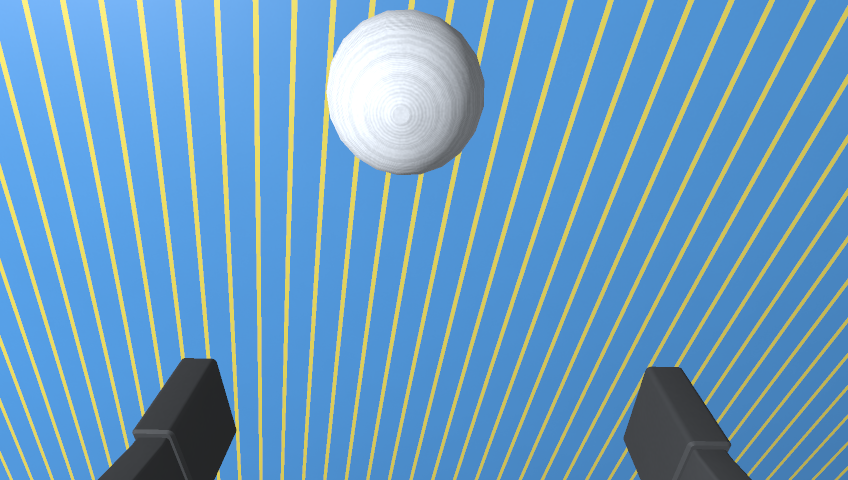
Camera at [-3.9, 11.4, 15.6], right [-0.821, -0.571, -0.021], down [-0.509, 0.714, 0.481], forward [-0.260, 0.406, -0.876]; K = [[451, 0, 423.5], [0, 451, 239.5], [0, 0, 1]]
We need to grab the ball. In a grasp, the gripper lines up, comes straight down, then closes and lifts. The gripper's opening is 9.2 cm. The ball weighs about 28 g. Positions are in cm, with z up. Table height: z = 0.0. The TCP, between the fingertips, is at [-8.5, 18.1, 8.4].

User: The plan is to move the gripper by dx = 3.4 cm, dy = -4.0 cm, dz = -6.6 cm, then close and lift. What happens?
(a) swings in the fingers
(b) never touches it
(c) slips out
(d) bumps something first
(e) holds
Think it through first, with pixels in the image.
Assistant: Open fingertips: [263, 100] and [569, 103]
Their height above the table: 1.8 cm
Way in: clear.
The fingers overlap it by 2.7 cm from their tips.
Width at the pads: 4.4 cm
Once gripped, the pads press on it head-on.
Weight: about 28 g
Center of mass: [406, 96], 0.3 cm horizontally from the middle of where it's gripped
The pads can hold that.
Answer: e
